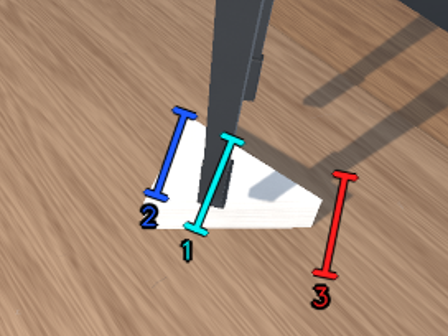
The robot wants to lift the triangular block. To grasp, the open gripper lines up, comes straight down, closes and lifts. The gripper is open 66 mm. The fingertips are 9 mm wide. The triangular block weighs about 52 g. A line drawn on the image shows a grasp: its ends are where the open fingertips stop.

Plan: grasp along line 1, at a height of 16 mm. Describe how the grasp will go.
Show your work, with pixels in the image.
Open fingertips: [195, 229] and [232, 139]
Way in: clear.
The fingers overlap it by 6 mm from their tips.
Width at the pads: 47 mm
Once gripped, the pads press on it about 25° from head-on.
Weight: about 52 g
Center of mass: [214, 184], 0 mm horizontally from the middle of where it's gripped
The pads can hold that.
Answer: It's held firmly, and lifts cleanly.
